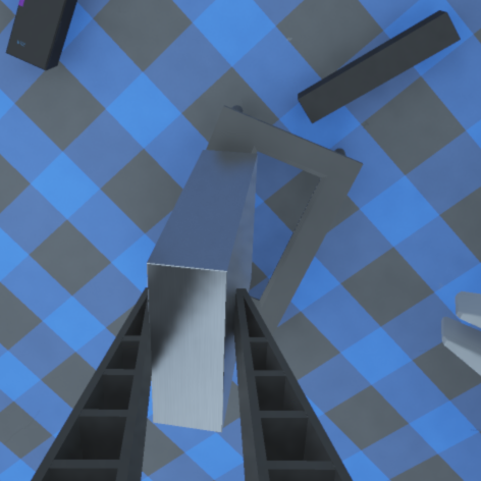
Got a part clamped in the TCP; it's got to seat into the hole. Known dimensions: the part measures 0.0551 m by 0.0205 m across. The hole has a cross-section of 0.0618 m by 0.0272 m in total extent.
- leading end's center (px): (228, 216)
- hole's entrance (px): (258, 230)
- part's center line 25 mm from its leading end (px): (218, 249)
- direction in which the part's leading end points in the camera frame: [0.17, -0.43, 0.89]
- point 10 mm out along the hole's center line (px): (256, 241)
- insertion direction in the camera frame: [0.14, -0.36, 0.92]
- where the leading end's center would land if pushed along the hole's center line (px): (230, 207)
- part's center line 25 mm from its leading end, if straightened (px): (220, 244)

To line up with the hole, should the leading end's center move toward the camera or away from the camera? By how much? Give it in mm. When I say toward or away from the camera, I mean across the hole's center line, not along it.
7.6 mm away

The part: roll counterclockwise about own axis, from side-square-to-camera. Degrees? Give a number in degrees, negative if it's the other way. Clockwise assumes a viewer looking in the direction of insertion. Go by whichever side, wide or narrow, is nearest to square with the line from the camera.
+13

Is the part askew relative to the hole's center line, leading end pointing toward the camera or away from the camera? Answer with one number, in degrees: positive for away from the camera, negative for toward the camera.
-5

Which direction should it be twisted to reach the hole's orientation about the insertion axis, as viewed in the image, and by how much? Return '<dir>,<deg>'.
clockwise,20

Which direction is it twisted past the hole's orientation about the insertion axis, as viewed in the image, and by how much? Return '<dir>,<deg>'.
counterclockwise,20

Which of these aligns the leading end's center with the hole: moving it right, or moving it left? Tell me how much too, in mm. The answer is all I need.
12.9 mm right

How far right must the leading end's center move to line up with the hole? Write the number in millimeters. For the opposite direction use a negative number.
+12.9
